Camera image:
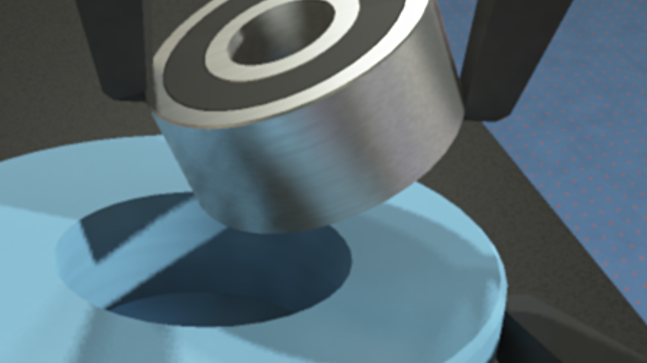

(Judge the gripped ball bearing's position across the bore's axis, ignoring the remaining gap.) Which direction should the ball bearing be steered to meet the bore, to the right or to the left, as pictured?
It should be steered to the left.
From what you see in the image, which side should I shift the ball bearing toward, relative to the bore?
The left
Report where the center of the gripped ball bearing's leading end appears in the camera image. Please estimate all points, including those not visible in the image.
[322, 136]
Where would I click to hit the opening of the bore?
[202, 250]
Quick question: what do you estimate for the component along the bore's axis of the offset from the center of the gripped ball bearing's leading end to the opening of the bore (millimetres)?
11 mm
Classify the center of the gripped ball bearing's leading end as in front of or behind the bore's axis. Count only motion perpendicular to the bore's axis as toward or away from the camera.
Behind
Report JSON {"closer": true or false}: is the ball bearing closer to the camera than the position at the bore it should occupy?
{"closer": false}
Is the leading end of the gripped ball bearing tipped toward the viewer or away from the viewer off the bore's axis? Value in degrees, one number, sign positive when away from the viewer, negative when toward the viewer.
14
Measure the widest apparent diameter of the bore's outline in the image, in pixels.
299 px
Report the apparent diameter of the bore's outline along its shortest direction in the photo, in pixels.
135 px
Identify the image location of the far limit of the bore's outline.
[212, 191]
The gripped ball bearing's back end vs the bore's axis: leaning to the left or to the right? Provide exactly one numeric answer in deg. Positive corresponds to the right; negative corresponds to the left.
-23
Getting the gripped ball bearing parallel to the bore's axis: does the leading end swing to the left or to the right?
Left
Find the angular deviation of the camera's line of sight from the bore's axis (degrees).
63°
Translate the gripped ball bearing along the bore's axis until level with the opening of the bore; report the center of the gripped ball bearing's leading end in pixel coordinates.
[317, 210]
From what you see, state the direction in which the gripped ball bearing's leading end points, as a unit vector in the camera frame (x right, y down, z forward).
[0.40, 0.70, 0.60]
